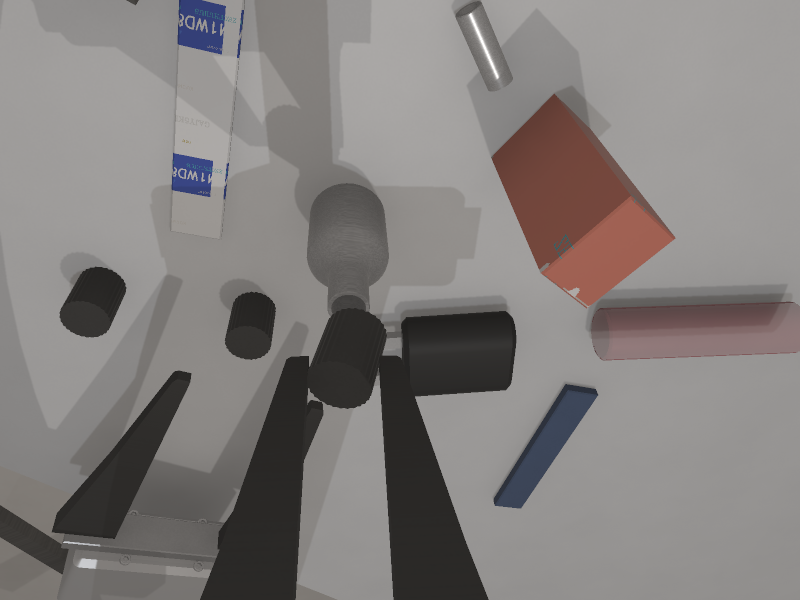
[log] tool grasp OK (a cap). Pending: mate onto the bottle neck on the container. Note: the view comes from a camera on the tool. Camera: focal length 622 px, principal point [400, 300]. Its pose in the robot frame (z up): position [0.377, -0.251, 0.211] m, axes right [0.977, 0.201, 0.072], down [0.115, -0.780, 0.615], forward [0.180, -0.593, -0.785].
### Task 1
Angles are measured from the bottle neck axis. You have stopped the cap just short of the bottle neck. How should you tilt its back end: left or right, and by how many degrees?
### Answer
Right, 13.6°
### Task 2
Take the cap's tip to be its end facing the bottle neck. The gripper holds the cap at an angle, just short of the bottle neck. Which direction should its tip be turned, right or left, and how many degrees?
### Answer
Left, 13.6 degrees
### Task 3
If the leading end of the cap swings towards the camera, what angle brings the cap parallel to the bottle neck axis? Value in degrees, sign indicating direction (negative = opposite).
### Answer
-1.1
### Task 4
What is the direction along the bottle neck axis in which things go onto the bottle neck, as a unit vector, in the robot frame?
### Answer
[0.00, 0.00, -1.00]
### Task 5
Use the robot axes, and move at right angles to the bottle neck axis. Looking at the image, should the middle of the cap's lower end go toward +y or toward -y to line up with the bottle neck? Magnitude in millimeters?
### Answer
-y, 3.3 mm
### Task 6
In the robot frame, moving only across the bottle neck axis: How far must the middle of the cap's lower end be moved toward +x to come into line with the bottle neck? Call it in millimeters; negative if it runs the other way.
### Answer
-1.8
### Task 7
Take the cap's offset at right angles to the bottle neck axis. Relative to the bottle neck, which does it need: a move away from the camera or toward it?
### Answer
away
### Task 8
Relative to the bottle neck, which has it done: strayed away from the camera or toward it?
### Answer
toward
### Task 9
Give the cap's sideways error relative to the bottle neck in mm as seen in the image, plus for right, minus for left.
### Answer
+2.3 mm
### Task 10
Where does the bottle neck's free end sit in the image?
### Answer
[348, 308]
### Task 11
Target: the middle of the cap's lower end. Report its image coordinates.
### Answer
[356, 331]
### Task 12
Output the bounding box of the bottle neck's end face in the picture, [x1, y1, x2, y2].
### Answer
[327, 291, 369, 324]
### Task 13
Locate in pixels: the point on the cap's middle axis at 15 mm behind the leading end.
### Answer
[344, 367]
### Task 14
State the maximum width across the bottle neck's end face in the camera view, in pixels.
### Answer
43 px
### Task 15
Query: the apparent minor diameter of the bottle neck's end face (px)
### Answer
33 px
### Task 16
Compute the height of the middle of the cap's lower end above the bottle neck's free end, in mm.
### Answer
14.6 mm
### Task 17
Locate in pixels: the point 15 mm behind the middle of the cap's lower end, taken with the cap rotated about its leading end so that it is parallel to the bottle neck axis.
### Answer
[357, 367]
